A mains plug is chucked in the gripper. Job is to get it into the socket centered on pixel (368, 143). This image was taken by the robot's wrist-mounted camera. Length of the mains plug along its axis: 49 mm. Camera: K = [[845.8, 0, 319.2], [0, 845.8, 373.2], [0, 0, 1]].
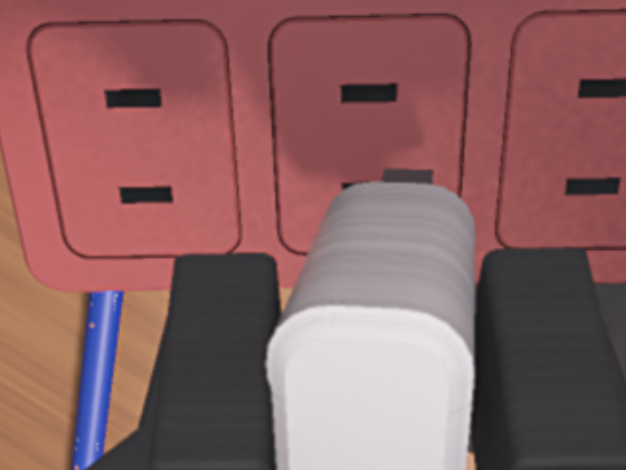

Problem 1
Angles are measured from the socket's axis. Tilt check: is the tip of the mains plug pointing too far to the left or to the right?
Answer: right

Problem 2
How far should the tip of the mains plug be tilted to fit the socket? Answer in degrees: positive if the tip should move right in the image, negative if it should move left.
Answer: -9°

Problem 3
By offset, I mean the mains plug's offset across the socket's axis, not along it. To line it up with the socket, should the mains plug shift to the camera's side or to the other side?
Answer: the camera's side

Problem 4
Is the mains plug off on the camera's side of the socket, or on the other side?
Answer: the other side

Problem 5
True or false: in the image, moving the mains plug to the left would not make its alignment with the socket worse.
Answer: True
